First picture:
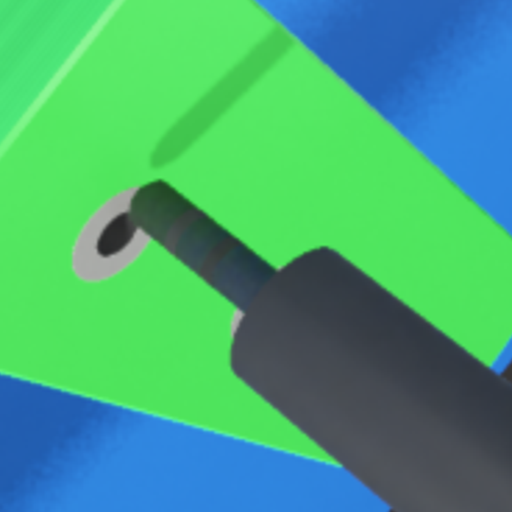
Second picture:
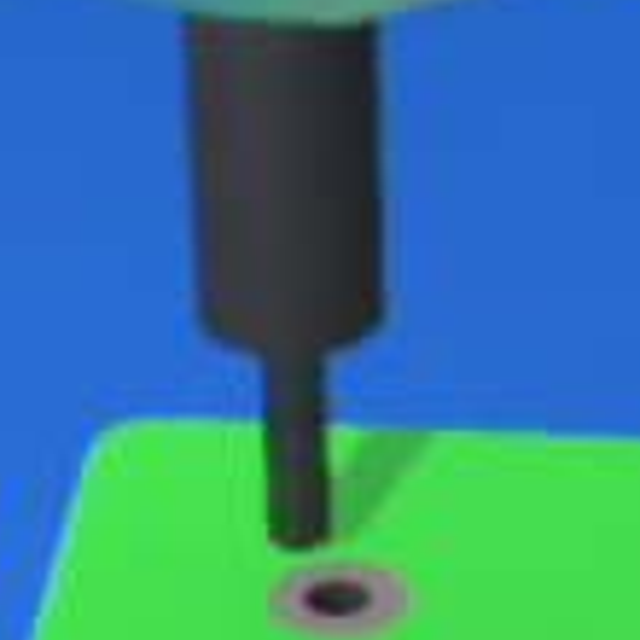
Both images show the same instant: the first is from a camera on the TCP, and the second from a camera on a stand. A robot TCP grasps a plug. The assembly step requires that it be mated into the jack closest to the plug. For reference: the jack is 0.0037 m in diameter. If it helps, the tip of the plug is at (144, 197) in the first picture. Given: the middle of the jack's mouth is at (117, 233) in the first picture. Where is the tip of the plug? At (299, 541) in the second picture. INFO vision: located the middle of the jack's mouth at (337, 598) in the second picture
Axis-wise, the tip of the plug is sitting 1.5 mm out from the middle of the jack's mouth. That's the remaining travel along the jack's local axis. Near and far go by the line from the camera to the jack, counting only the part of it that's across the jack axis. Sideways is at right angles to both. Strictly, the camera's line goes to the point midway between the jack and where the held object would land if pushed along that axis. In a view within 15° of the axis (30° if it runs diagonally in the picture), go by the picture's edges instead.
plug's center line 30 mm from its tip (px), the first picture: (477, 465)
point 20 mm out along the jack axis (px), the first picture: (322, 404)
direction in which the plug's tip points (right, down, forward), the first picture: [-0.77, -0.47, 0.44]
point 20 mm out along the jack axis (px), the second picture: (330, 267)
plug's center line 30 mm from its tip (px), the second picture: (279, 32)
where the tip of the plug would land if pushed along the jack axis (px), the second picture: (300, 564)
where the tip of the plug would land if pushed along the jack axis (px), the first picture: (129, 186)
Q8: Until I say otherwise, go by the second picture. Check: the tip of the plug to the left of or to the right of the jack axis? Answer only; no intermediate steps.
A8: left
